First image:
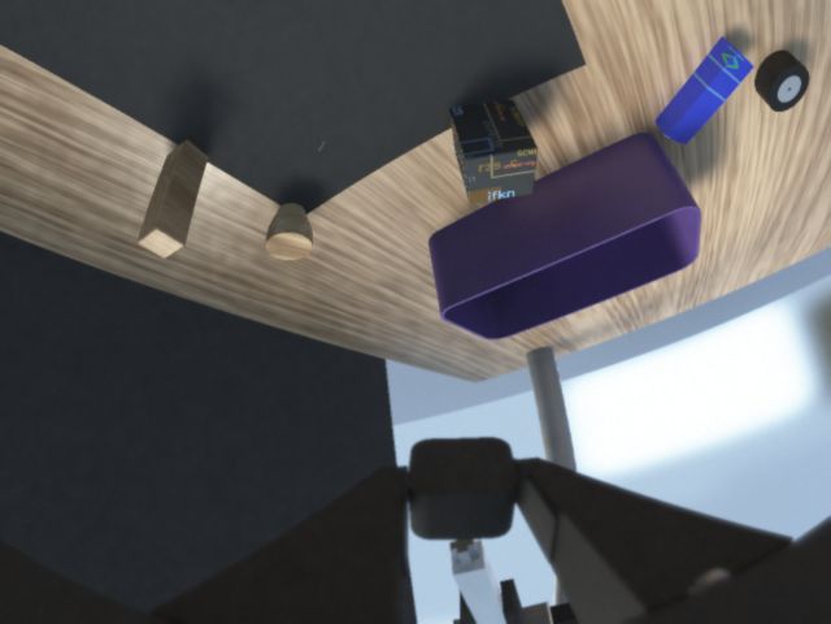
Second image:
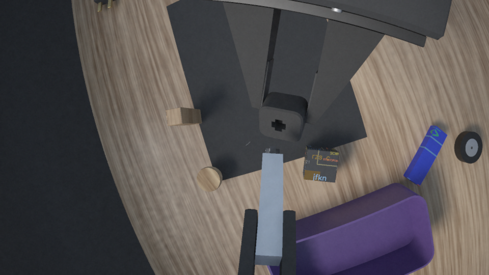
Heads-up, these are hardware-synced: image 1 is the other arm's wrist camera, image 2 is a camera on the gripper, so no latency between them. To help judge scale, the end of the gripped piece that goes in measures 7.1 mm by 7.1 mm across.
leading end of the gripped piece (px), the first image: [461, 543]
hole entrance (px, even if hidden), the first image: [457, 511]
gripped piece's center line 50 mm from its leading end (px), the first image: [493, 617]
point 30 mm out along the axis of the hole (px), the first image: [455, 576]
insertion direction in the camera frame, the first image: [-0.05, -0.96, -0.26]
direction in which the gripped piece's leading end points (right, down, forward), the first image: [-0.32, -0.92, -0.24]
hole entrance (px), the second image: [278, 125]
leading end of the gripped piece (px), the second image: [272, 150]
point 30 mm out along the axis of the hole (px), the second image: [261, 164]
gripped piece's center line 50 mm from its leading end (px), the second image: [268, 241]
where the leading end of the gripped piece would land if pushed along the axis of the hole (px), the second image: [280, 130]
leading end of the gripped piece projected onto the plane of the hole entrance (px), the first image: [463, 503]
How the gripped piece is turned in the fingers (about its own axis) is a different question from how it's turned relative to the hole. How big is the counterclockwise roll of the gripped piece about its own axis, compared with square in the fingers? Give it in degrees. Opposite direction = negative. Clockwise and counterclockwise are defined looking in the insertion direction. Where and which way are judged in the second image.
-3
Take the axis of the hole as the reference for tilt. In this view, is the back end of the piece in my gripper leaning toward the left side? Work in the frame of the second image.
No
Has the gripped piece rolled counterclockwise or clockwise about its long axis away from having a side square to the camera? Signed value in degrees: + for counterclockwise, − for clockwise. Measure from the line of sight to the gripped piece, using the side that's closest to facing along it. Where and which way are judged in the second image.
-3
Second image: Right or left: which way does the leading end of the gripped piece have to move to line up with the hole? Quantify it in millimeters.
left, 2.2 mm
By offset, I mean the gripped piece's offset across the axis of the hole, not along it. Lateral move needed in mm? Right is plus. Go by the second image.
-2.2 mm
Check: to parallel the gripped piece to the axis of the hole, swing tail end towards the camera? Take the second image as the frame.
no
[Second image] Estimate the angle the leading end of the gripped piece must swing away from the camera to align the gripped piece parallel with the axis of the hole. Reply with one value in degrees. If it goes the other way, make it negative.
-3
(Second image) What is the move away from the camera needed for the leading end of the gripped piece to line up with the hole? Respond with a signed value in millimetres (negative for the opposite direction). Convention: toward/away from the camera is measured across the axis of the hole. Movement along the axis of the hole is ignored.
-2.4
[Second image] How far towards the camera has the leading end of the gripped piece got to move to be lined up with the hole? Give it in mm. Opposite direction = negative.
+2.4
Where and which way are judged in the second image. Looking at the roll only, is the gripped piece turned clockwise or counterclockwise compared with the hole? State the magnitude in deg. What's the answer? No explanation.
clockwise, 3 deg
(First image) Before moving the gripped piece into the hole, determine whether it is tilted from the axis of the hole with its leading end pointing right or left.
left
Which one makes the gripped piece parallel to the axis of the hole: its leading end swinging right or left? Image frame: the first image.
right
